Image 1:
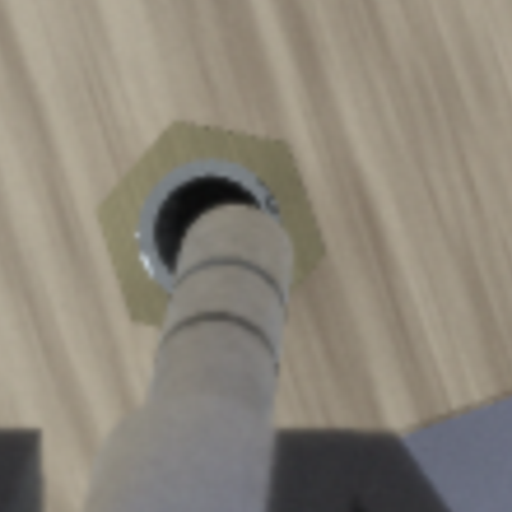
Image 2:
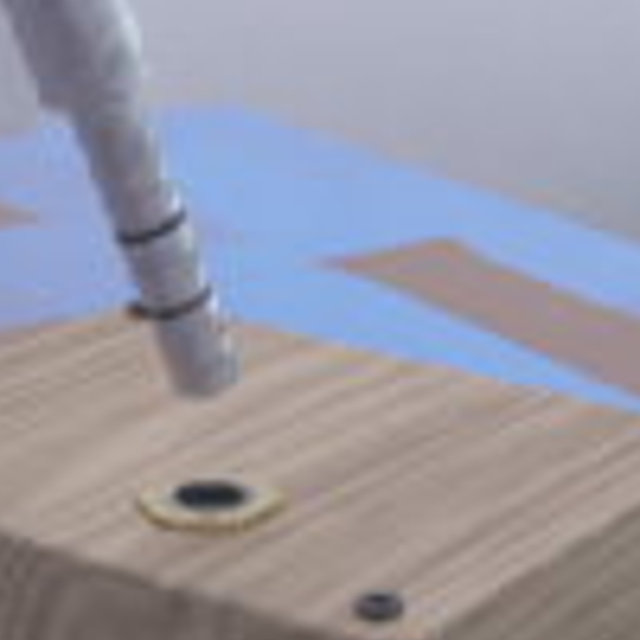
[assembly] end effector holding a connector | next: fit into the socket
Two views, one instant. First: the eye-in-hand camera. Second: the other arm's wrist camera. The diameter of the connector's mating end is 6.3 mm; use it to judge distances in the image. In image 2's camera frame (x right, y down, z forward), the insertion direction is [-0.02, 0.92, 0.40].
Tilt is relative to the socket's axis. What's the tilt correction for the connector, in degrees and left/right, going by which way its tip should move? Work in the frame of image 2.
18° left
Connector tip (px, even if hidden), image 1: [238, 251]
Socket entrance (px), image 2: [208, 496]
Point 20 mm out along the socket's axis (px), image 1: [198, 240]
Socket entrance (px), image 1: [210, 232]
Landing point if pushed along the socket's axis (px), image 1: [241, 245]
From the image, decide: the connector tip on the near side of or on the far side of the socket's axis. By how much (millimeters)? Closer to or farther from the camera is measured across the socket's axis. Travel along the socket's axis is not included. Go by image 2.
2.1 mm to the near side
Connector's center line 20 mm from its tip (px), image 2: [135, 191]
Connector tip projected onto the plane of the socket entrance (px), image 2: [212, 504]
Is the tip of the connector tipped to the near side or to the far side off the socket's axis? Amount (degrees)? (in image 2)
9° to the far side
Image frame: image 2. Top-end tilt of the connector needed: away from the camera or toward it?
The top end needs tilting 9° away from the camera.
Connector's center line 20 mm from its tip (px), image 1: [211, 399]
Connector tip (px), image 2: [210, 386]
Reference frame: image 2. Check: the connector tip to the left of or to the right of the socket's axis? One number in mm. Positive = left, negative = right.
-0.3
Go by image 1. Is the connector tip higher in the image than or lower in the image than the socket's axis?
Lower
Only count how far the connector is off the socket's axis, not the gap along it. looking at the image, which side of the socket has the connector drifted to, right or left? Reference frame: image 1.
right
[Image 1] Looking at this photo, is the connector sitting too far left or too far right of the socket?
It's sitting too far right.
